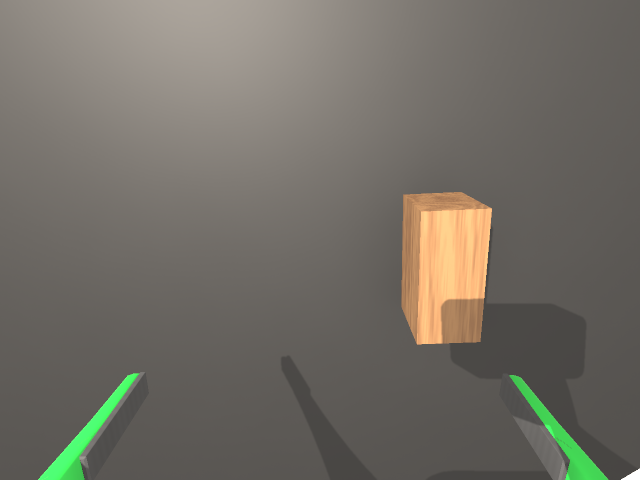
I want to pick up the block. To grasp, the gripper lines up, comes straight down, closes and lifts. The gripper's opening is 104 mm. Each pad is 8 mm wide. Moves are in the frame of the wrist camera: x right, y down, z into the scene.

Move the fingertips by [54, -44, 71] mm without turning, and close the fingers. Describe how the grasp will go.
It's held firmly, and lifts cleanly.

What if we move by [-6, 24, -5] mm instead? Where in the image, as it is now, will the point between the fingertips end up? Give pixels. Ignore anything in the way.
[301, 473]

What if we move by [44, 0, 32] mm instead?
[439, 351]

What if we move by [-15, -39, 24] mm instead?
[280, 248]

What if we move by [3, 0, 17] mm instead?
[330, 364]

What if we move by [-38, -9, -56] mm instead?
[72, 456]

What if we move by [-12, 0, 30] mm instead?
[289, 353]

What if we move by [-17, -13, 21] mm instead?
[275, 323]

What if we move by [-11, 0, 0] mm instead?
[284, 383]
